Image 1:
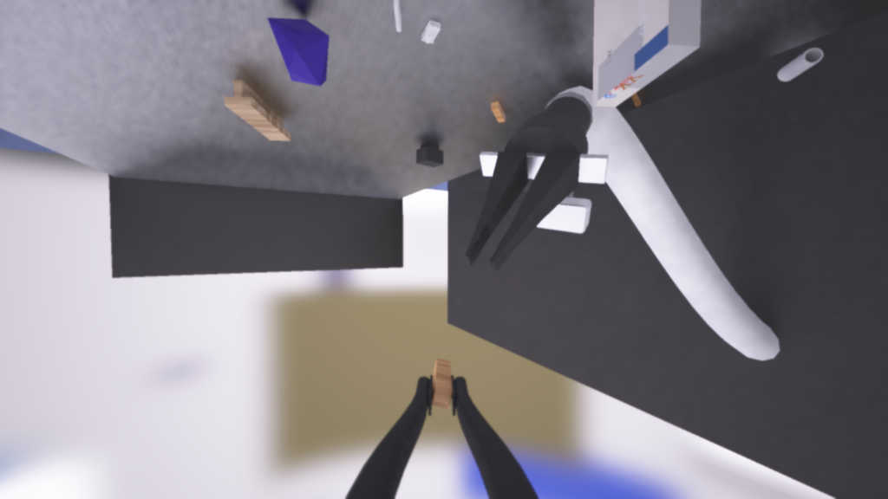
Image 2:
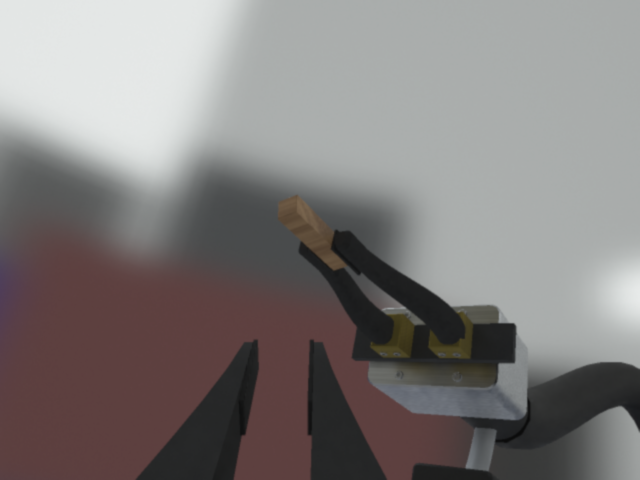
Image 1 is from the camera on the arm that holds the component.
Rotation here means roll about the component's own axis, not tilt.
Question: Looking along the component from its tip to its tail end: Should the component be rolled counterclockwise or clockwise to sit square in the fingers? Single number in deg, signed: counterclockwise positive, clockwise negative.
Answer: -14
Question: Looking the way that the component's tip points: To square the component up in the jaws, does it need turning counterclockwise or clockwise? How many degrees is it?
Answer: counterclockwise, 14°
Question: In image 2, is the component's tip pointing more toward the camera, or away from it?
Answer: toward
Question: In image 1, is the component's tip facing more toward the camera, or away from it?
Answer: away
